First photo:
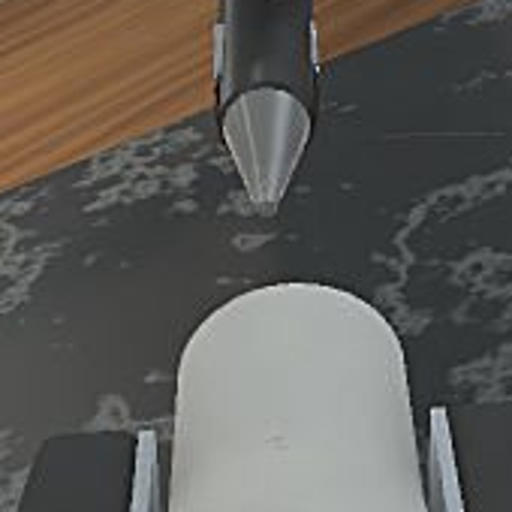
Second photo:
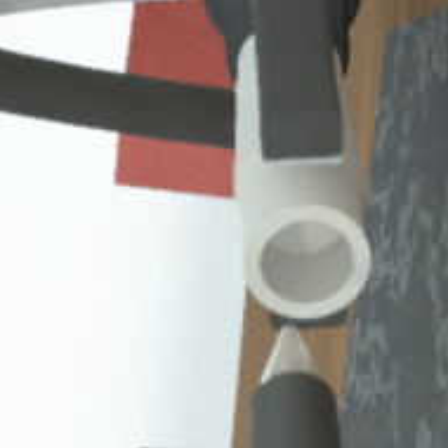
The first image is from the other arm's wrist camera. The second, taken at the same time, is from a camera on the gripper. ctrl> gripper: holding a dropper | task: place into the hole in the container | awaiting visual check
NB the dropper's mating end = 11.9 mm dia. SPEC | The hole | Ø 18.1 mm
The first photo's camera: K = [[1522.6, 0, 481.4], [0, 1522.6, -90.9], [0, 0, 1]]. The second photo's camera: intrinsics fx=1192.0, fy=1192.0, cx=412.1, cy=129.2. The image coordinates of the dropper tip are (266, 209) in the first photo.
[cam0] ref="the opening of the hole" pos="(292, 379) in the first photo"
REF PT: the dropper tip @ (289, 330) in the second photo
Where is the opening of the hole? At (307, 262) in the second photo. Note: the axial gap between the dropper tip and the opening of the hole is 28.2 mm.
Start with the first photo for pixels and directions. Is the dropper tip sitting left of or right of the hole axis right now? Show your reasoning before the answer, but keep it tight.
Leading end at (266, 209), hole at (292, 379)
Gap along the axis ≈ 28.2 mm
Pushed straight in, it lands at (268, 349)
Its miss has a component of 23.4 px left
Scale that way ≈ 9.31 px/mm
Offset = 23.4 / 9.31 = 2.5 mm
Final answer: Left
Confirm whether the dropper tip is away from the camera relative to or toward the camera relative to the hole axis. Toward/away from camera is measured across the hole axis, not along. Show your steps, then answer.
The first photo: leading end at (266, 209), hole at (292, 379)
The second photo: leading end at (289, 330), hole at (307, 262)
Let g be the gap along the axis, d the offset away from the first photo's camera, and s the offset to the right in the first photo
s ≈ -2.5 mm
In the first photo it looks 20.6 mm out along the axis: 0.61 g - 0.79 d - 0.01 s = 20.6
In the second photo it looks -4.0 mm across the axis (right is positive): 1.0 d - 0.04 s = -4.0
Solving: g = 28.4 mm, d = -4.1 mm
Final answer: Toward
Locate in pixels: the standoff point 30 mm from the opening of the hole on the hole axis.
(287, 228)
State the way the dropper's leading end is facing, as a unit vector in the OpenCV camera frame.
[0.13, 0.36, -0.93]
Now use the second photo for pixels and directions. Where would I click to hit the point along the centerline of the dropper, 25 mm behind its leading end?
(293, 420)
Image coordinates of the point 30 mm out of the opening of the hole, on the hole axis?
(314, 347)
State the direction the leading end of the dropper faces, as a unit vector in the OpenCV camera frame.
[-0.12, -0.38, 0.92]
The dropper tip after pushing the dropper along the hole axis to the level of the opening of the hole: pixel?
(284, 252)
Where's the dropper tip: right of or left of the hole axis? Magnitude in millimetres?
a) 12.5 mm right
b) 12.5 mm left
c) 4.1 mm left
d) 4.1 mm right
c
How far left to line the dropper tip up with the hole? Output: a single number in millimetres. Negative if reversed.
-4.1
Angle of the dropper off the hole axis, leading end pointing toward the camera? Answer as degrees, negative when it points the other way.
1
